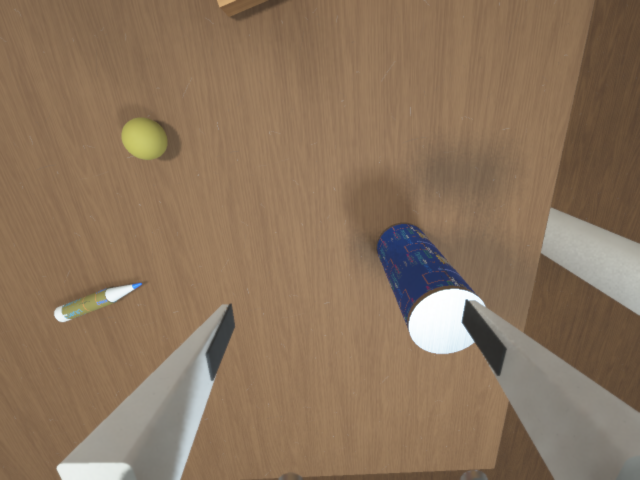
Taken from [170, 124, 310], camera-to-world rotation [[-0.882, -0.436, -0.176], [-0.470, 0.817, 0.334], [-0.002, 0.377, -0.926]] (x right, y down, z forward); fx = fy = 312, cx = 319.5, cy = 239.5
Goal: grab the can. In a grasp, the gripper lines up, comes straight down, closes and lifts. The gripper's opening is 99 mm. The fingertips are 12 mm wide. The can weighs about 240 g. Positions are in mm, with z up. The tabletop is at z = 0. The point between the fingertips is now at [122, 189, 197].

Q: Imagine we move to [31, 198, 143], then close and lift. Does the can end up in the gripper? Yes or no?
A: No

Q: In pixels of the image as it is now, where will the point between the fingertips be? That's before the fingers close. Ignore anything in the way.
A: [454, 330]

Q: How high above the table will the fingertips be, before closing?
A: 143 mm
